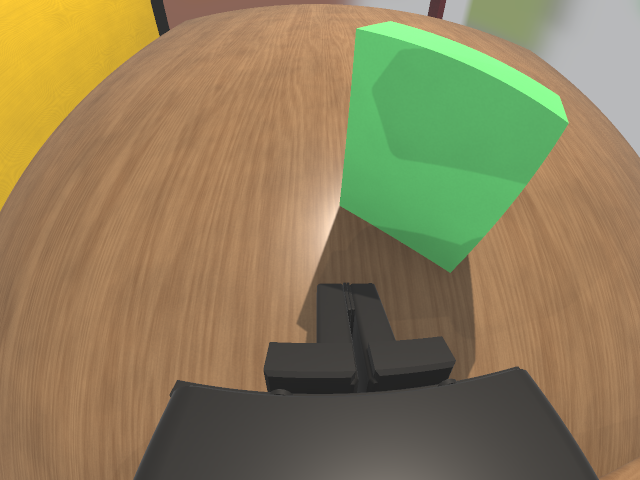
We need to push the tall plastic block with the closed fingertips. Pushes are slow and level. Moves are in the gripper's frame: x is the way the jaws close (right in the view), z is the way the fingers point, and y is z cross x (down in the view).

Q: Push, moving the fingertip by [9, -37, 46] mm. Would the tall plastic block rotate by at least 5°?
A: Yes.

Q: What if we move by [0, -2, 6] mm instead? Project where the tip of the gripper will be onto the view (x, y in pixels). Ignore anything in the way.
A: [343, 290]

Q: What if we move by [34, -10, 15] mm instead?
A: [421, 262]
